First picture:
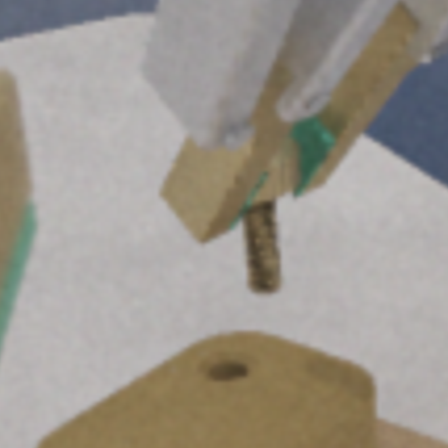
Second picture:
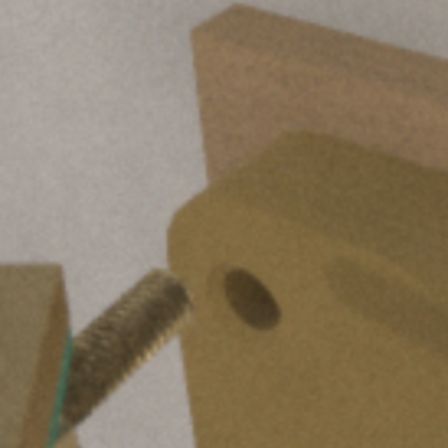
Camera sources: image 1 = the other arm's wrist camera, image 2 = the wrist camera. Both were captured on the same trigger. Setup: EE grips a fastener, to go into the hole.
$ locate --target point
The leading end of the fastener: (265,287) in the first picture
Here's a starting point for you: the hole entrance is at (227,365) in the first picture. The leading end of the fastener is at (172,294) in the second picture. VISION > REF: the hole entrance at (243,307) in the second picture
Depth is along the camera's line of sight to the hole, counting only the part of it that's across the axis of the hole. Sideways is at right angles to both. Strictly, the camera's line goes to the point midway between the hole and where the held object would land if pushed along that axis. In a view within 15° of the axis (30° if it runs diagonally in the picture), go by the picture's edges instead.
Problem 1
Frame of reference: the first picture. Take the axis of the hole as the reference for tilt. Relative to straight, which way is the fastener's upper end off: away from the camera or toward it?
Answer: Its upper end is off toward the camera.
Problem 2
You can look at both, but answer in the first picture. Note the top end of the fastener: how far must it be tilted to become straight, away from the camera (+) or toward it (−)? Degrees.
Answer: 4°
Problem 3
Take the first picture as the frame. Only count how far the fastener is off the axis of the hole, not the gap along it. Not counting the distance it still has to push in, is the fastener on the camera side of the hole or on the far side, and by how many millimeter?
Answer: On the far side, 6 mm.
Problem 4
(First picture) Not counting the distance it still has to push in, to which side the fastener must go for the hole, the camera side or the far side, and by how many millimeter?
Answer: To the camera side, 6 mm.
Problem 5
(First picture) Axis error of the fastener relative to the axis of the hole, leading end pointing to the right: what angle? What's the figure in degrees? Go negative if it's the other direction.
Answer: 0
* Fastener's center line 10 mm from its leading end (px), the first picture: (260,233)
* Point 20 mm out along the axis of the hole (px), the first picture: (215,256)
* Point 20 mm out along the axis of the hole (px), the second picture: (106,420)
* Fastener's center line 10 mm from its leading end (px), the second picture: (99,360)
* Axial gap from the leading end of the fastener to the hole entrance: 11 mm
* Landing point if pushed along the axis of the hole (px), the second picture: (249,235)
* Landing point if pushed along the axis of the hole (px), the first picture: (270,345)
